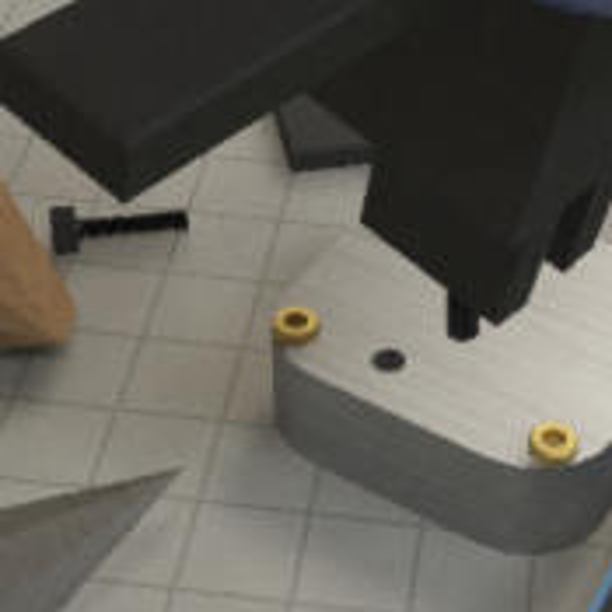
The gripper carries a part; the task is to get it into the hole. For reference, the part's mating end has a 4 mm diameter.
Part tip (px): (463, 332)
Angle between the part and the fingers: 18°
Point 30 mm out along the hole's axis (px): (394, 169)
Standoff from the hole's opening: 14 mm

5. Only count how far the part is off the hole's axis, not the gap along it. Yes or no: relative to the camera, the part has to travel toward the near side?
No

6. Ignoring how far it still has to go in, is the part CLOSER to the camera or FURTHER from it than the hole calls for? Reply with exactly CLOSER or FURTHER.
CLOSER
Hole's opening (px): (388, 360)
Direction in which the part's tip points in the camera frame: [0.03, 0.80, 0.60]

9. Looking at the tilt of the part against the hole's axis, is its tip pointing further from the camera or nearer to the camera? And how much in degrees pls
Unclear from this view: probably between 22° nearer and 14° further. A closer look or another angle would help.

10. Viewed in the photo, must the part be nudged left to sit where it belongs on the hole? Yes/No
Yes
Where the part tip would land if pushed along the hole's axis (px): (457, 417)
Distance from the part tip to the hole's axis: 13 mm
